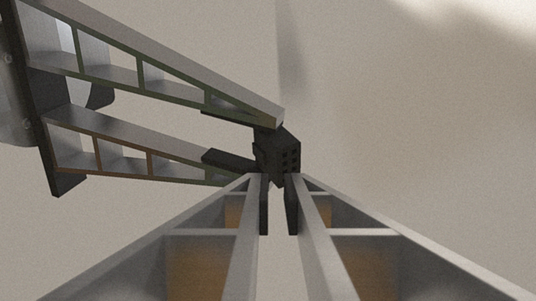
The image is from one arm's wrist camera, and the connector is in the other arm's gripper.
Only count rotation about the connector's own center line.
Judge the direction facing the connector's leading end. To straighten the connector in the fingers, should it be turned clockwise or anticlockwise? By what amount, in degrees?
8° clockwise

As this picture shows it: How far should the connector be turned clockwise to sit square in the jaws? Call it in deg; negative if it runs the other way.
+8

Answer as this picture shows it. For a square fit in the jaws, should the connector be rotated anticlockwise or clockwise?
clockwise
